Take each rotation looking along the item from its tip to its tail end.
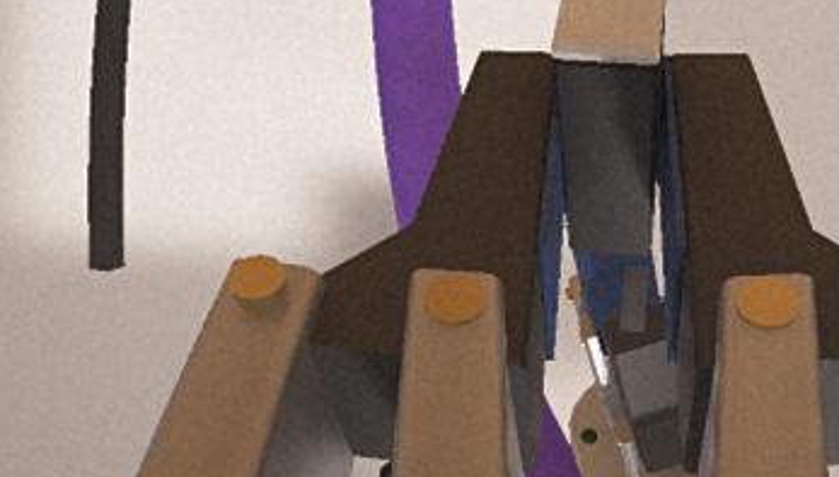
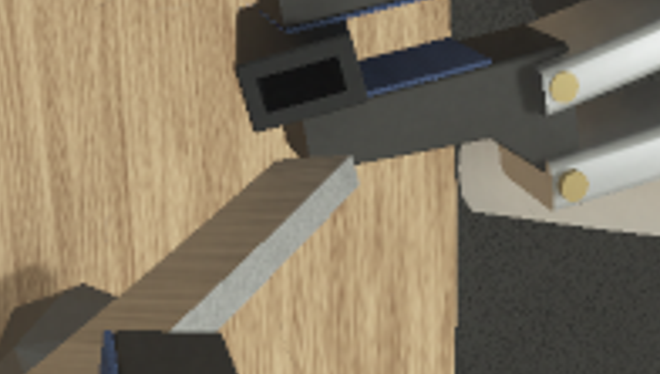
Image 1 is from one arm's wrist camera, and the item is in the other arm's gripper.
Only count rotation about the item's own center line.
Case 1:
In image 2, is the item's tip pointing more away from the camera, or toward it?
away

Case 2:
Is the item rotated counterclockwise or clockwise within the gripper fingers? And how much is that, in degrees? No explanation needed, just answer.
clockwise, 27.3°
